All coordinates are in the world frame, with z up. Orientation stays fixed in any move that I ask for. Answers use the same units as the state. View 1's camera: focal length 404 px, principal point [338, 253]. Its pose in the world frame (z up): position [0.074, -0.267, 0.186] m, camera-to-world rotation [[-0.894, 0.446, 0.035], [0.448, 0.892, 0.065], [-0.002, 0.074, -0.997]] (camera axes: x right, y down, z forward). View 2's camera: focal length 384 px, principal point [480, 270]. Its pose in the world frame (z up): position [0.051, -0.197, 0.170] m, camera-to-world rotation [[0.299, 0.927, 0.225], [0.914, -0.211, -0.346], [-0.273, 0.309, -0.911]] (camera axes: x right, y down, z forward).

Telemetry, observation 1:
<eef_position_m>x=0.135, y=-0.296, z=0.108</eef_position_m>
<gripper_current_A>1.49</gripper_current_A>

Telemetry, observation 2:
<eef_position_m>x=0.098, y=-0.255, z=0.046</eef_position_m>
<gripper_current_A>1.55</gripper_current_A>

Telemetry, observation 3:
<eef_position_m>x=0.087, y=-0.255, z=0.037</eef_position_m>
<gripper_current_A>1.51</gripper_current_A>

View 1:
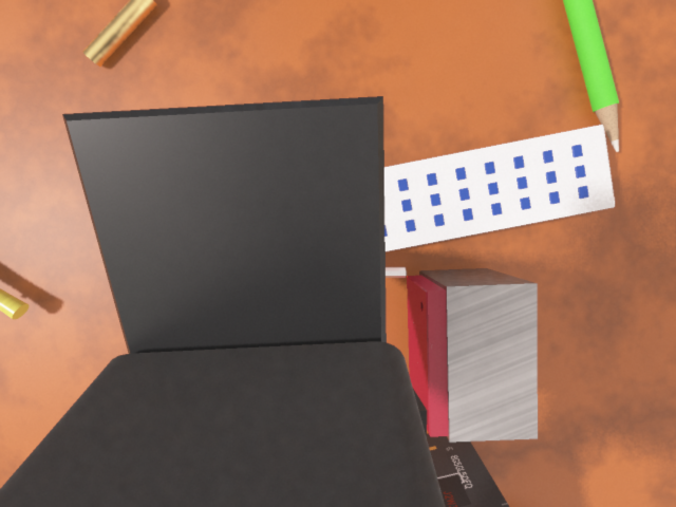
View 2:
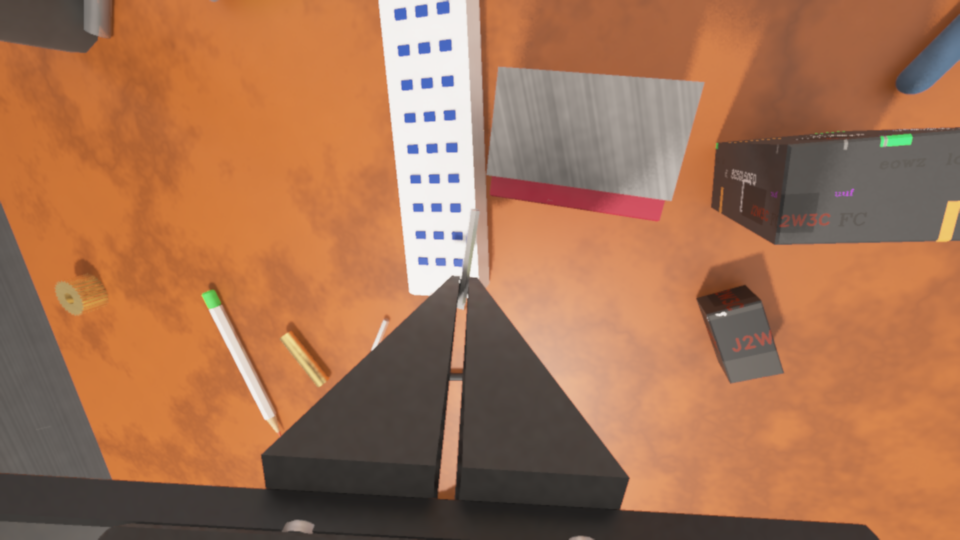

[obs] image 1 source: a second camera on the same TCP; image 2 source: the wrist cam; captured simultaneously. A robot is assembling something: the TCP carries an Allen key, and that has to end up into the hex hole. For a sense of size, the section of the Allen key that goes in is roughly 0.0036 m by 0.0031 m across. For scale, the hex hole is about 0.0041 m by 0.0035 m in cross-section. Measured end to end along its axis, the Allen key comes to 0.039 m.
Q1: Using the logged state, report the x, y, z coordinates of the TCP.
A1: x=0.087, y=-0.255, z=0.037
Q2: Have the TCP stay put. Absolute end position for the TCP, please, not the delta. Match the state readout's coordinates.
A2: x=0.087, y=-0.255, z=0.037
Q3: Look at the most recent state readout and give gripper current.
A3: 1.51 A
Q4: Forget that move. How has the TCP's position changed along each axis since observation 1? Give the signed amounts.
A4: x=-0.048, y=0.041, z=-0.071
